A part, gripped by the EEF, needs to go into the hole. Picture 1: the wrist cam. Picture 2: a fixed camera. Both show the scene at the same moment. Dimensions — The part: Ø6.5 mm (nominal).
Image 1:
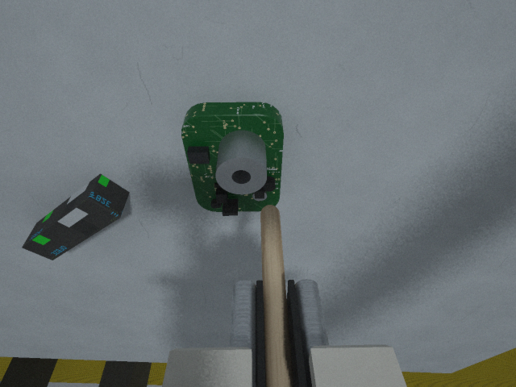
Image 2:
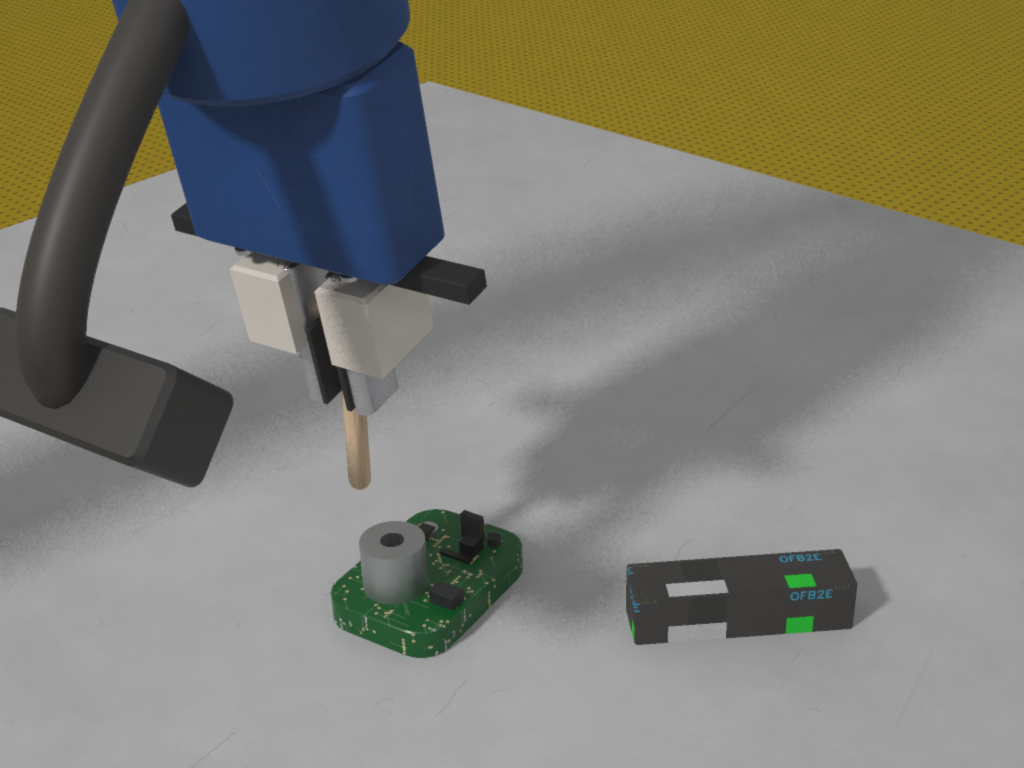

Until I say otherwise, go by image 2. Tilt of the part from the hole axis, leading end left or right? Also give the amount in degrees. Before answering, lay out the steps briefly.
Leading end at [360, 487]
20 mm back along its center line: [356, 427]
If it were straight, that would be at [354, 428]
The difference has a component of 1.3 px right
At about 3.58 px/mm, that's 1.3 / 3.58 = 0.4 mm
Its rear end leans asin(0.4 / 20) = 1° that way, so its leading end points left
Answer: 1 degree left
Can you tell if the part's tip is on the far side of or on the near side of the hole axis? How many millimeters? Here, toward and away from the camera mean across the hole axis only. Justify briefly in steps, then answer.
Image 2: leading end at [360, 487], hole at [392, 539]
Image 1: leading end at [269, 207], hole at [241, 177]
Let g be the gap along the axis, d the offset away from image 2's camera, and s the offset to the right in image 2
s ≈ -7.7 mm
In image 2 it looks 15.7 mm out along the axis: 0.81 g + 0.58 d + 0.01 s = 15.7
In image 1 it looks 9.9 mm across the axis (right is positive): 0.69 d - 0.73 s = 9.9
Solving: g = 15.0 mm, d = 6.2 mm
Answer: 6.2 mm to the far side
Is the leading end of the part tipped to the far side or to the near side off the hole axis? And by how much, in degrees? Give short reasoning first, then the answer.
Leading end at [360, 487]
20 mm back along its center line: [356, 427]
If it were straight, that would be at [354, 428]
The difference has a component of 1.2 px to the far side
At about 1.83 px/mm, that's 1.2 / 1.83 = 0.7 mm
Its rear end leans asin(0.7 / 20) = 2° that way, so its leading end points to the near side
Answer: 2 degrees to the near side
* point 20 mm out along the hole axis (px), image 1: [239, 219]
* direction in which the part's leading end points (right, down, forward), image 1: [-0.02, -0.76, 0.65]
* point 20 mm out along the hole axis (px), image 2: [387, 482]
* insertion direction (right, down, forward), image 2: [0.03, 0.87, 0.49]
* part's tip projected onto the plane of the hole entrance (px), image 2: [364, 530]
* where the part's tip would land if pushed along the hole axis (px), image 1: [268, 176]
